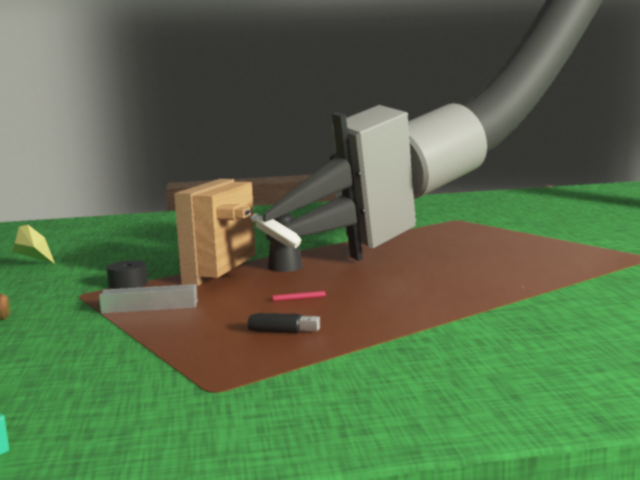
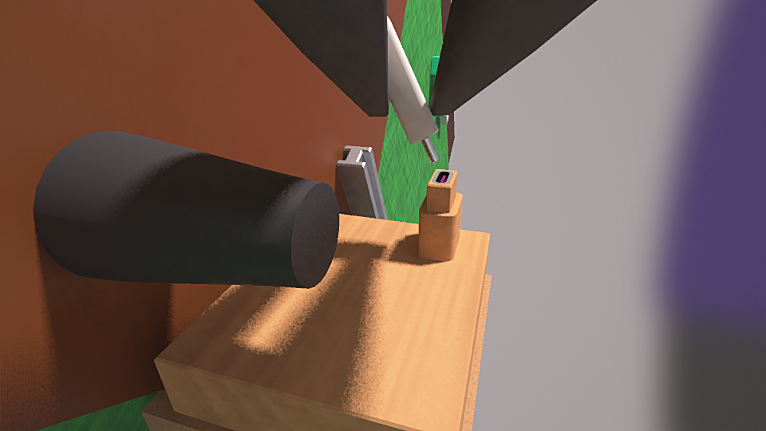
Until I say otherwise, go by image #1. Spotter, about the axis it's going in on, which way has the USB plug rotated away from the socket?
Counterclockwise
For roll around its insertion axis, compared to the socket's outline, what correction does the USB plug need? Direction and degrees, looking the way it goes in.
Clockwise 17°
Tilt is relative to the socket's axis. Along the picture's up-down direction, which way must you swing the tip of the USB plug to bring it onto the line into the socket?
Downward
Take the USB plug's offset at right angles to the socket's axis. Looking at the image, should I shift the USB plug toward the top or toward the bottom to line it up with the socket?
Shift it toward the top of the image.
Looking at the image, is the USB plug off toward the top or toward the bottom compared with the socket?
It's off toward the bottom of the image.
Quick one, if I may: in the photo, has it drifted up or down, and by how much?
Down, 2 mm
